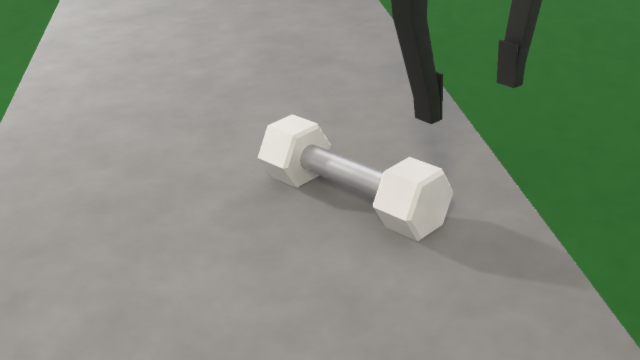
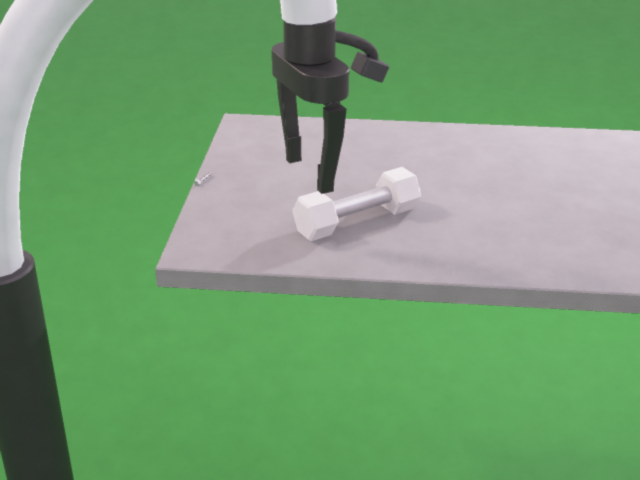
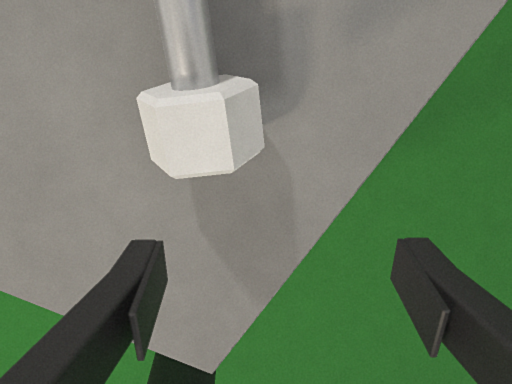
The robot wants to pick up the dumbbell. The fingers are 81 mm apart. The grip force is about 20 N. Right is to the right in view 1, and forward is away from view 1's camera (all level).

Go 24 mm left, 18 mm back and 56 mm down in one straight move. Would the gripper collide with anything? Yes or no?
No
